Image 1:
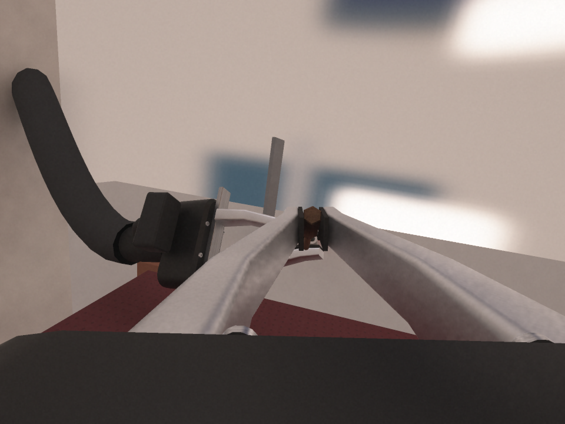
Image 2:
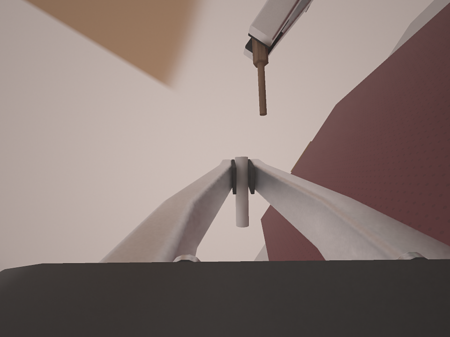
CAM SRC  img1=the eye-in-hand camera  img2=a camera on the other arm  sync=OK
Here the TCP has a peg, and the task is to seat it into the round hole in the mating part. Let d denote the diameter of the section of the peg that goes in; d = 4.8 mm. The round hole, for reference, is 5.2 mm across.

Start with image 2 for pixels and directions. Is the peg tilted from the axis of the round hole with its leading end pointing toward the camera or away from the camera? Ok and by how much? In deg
7° toward
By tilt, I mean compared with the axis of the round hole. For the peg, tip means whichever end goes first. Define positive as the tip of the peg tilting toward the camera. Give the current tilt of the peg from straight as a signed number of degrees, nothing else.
7
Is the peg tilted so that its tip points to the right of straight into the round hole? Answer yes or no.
yes
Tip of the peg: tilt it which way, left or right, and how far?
2° to the left
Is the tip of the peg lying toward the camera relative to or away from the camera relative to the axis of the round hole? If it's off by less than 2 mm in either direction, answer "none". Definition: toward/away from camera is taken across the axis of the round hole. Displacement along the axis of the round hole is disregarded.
none
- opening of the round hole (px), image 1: (312, 238)
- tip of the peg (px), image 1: (305, 247)
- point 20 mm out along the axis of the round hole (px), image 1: (310, 231)
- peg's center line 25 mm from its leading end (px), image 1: (307, 237)
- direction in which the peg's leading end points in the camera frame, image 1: [0.04, 0.38, 0.92]
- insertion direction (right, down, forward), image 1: [0.16, 0.38, 0.91]
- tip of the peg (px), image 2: (263, 114)
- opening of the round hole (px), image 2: (241, 156)
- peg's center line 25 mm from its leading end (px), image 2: (261, 80)
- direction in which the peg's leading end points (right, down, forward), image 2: [0.03, 0.99, -0.11]
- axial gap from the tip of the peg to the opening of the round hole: 28.7 mm
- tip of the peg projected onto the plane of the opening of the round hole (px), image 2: (263, 156)
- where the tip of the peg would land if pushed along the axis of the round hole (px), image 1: (308, 255)
